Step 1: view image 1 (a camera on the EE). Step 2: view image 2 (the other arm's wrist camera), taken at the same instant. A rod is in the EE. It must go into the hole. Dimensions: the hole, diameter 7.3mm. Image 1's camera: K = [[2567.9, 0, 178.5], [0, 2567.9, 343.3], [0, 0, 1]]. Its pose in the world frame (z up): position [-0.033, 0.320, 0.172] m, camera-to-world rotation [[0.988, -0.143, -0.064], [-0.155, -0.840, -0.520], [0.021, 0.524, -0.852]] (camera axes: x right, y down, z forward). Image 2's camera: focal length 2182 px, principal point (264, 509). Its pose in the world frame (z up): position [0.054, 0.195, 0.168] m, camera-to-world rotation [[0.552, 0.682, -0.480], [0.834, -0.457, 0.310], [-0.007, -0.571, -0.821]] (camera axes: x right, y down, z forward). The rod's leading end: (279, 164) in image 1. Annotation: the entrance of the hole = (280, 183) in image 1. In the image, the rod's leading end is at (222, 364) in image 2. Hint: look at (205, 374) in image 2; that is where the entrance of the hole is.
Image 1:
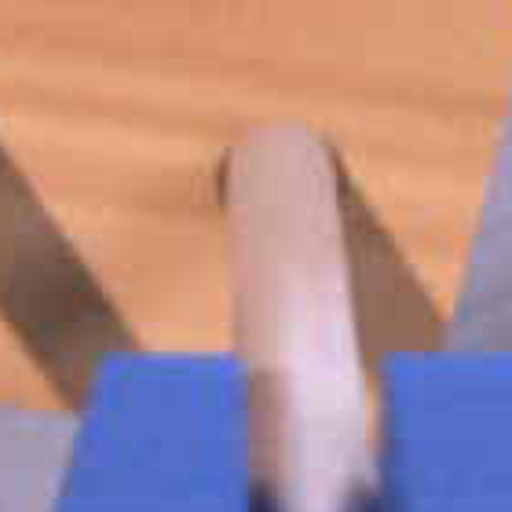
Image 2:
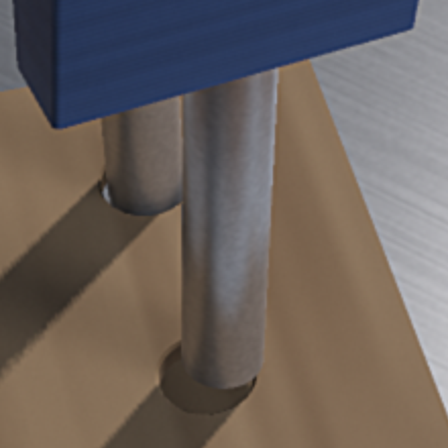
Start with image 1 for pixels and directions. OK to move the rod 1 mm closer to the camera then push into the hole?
No. That move goes the wrong way. Swing the rod's back end 3° farther from the camera, pivoting on its tip. Shift the rod 1 mm farther from the camera. Then push it straight in.
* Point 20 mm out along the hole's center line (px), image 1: (301, 362)
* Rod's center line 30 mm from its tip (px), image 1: (300, 421)
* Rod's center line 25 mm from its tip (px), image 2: (228, 120)
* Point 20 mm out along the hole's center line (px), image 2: (197, 193)
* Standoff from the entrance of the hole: 0 mm
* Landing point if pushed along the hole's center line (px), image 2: (222, 366)
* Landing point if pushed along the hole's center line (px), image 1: (278, 162)
